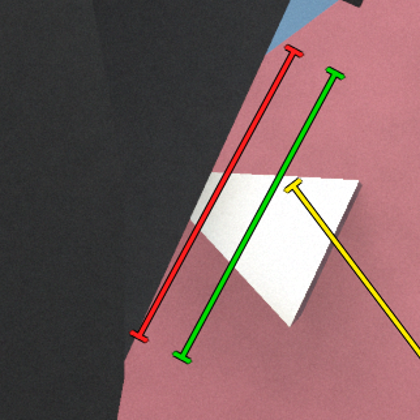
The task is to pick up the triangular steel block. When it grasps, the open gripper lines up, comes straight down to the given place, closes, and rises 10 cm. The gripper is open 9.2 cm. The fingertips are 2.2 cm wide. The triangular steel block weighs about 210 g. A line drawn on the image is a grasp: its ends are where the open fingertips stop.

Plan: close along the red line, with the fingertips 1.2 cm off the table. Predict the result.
It's held firmly, and lifts cleanly.
